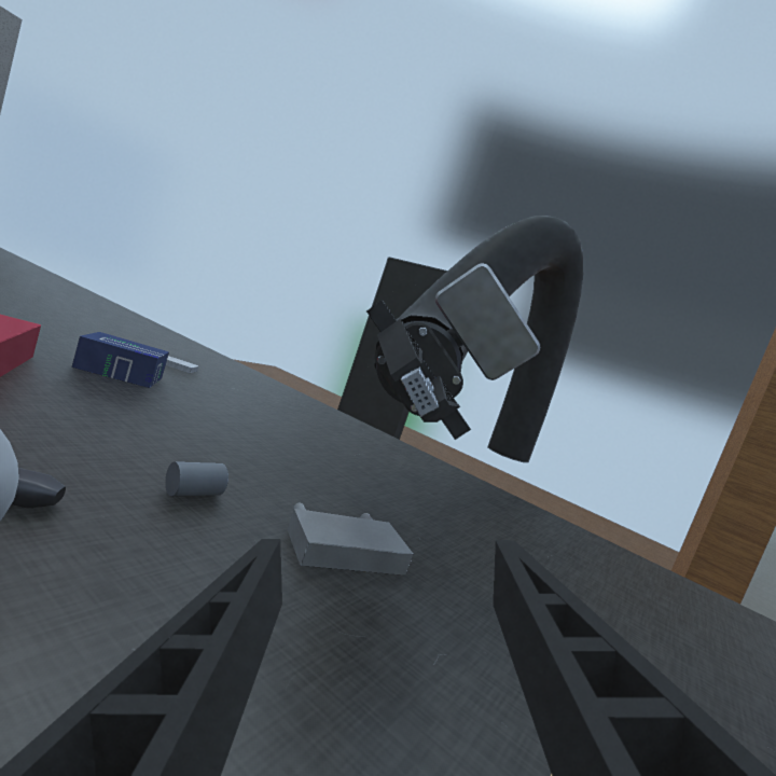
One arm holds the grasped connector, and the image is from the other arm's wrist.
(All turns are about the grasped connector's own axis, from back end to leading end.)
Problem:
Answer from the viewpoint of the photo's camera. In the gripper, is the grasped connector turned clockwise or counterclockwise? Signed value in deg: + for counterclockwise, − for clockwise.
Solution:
-7
